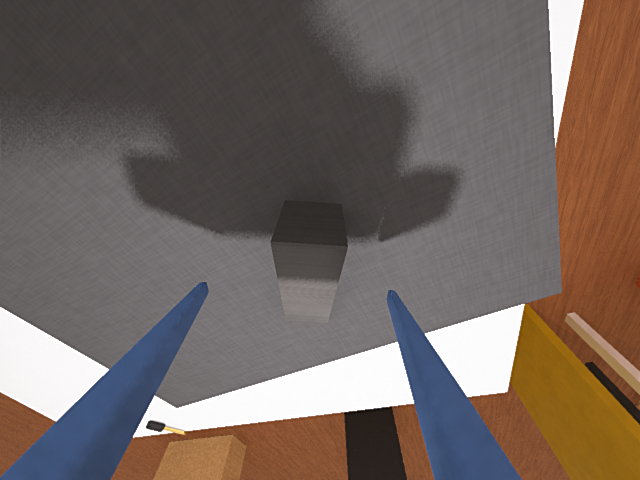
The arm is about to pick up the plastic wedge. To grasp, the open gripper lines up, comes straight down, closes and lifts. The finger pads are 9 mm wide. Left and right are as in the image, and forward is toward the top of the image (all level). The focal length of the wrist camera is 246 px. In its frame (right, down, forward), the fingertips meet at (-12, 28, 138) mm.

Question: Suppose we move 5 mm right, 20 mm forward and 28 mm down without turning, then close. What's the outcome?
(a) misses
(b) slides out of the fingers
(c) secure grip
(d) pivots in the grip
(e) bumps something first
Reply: c

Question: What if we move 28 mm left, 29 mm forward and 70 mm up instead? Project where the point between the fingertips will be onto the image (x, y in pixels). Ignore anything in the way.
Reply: (160, 396)

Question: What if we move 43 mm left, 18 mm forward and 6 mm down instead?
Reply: (218, 258)

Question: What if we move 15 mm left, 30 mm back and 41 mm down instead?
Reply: (284, 282)

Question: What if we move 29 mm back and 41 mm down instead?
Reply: (304, 281)
